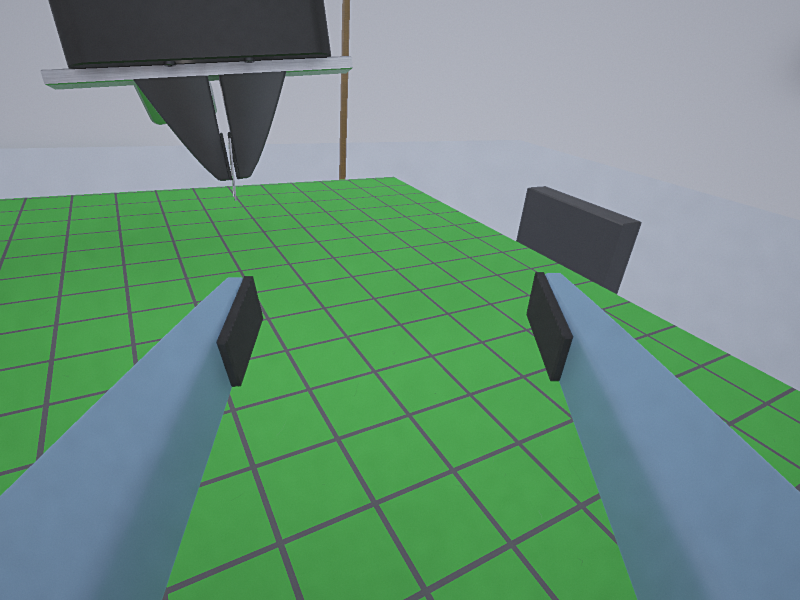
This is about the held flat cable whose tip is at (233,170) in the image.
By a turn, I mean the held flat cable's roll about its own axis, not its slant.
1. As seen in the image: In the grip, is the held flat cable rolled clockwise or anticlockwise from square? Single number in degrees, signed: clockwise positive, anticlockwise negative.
6
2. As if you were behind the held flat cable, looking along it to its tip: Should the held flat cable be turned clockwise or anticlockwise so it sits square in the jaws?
clockwise
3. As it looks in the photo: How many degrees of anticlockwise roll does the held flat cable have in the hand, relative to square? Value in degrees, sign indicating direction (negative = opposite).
-6
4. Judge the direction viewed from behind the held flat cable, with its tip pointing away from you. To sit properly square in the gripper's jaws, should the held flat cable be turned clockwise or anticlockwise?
clockwise
